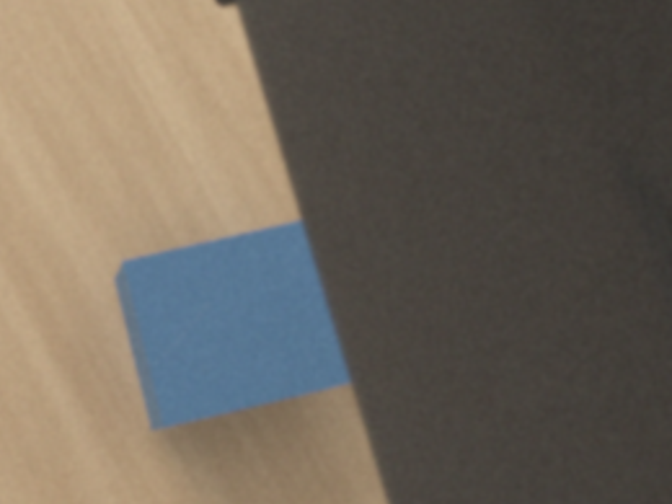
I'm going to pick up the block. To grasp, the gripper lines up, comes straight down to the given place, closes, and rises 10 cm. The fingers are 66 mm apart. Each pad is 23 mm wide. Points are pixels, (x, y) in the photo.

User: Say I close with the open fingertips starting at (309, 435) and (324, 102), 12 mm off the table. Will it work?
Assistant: Yes
